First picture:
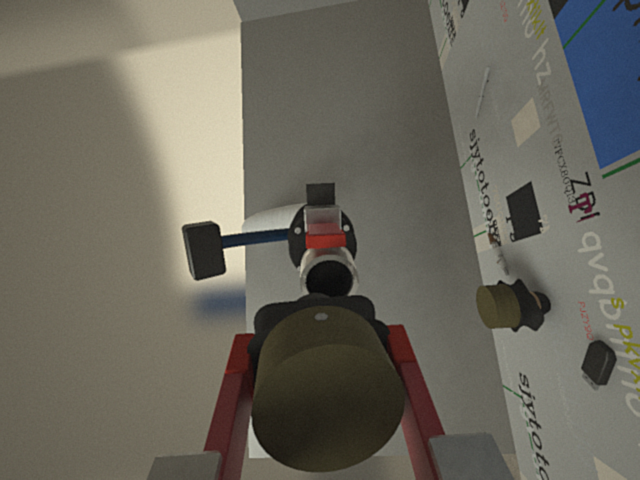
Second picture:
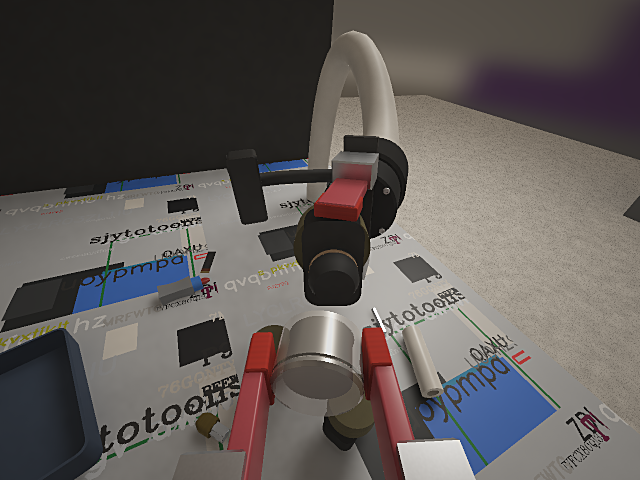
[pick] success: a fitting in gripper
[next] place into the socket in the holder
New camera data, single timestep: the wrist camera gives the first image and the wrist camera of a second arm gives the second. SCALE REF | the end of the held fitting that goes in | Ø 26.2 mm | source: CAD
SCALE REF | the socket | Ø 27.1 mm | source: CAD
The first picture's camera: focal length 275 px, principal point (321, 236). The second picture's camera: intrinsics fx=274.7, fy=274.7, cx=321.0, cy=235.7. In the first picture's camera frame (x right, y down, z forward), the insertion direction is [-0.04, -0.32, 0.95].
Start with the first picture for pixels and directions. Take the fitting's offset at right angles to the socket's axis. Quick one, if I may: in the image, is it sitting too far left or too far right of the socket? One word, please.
left
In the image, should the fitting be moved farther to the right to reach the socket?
Yes
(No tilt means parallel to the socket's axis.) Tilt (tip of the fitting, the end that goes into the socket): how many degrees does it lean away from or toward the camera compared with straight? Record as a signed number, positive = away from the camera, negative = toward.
5°
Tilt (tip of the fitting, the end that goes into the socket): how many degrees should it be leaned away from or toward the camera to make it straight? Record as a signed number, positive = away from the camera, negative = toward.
-5°
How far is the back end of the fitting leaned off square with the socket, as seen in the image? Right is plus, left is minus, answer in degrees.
5°
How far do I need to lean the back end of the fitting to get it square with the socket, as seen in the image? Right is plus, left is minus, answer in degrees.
-5°
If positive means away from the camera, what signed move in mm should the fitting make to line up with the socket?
-4.2 mm
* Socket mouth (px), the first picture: (329, 282)
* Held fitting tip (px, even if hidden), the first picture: (313, 311)
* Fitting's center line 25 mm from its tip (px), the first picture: (318, 340)
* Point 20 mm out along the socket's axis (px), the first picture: (331, 300)
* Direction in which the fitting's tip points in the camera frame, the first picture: [-0.12, -0.24, 0.96]
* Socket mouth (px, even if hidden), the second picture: (321, 338)
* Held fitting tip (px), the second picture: (334, 287)
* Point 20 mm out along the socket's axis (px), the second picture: (324, 305)
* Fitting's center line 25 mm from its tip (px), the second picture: (332, 261)
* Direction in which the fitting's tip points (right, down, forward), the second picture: [-0.01, 0.44, -0.90]
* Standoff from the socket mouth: 22.2 mm
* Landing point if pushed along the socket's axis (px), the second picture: (331, 323)
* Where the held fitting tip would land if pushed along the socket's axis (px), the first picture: (312, 289)
